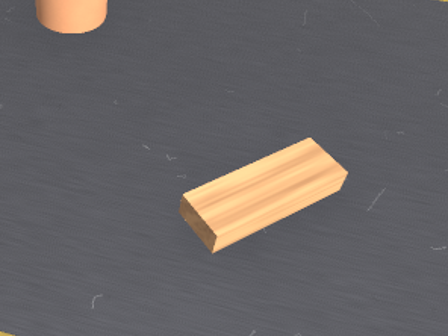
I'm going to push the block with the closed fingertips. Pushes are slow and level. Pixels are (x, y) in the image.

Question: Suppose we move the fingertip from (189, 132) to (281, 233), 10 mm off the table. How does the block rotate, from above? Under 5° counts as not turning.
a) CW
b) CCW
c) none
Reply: b
